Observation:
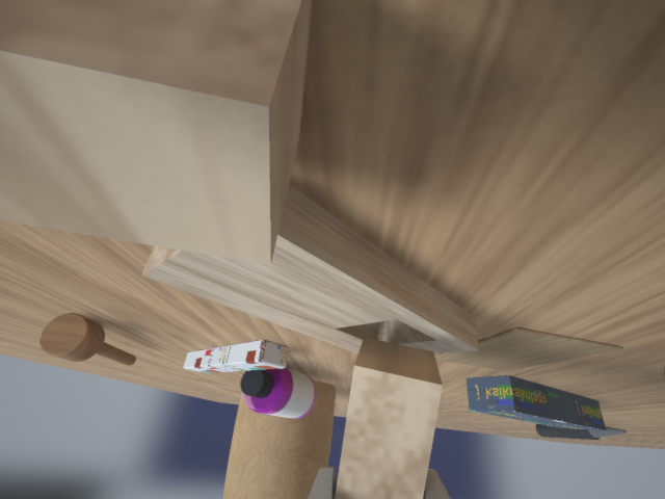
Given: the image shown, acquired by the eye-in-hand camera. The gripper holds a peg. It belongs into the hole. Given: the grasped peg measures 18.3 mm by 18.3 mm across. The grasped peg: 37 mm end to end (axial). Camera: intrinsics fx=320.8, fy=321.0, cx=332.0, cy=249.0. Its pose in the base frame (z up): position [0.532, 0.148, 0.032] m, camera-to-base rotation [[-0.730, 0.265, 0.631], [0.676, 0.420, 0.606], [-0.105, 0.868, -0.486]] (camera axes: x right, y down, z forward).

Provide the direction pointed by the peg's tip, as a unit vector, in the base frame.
[-0.42, -0.38, -0.83]

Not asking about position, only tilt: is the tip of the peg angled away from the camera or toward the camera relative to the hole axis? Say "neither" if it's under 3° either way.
toward

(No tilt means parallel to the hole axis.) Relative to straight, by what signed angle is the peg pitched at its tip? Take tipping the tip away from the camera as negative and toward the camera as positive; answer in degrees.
+34°

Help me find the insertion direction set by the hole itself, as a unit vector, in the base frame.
[0.00, 0.00, -1.00]

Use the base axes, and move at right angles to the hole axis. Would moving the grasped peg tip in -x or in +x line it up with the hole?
+x

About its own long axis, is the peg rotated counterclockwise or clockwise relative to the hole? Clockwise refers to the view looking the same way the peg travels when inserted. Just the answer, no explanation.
clockwise

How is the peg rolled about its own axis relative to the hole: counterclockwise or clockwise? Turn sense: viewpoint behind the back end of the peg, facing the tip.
clockwise

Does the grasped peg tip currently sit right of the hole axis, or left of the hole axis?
right

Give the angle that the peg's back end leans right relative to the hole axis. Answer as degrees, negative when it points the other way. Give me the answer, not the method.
-8

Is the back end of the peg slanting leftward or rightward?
It slants leftward.

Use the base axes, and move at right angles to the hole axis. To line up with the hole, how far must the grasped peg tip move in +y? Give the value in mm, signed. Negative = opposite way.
1

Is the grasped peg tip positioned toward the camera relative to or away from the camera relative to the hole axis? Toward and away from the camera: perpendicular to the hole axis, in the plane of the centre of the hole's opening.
toward
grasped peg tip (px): (397, 357)
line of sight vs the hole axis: 75°
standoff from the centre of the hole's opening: 6 mm
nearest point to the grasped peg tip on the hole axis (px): (385, 359)
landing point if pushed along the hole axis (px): (397, 331)
